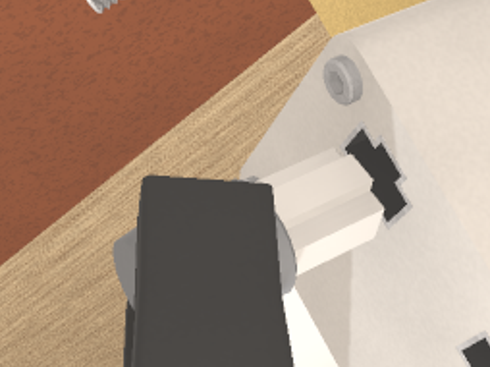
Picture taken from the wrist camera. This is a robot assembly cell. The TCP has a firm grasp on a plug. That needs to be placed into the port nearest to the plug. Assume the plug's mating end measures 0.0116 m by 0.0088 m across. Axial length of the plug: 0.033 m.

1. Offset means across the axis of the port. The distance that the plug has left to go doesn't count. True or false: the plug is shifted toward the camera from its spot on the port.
False
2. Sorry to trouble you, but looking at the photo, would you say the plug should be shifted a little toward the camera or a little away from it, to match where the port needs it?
toward
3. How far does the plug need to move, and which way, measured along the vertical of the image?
1 mm toward the top
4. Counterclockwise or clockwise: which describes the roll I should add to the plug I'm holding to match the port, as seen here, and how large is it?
Clockwise, 17°.
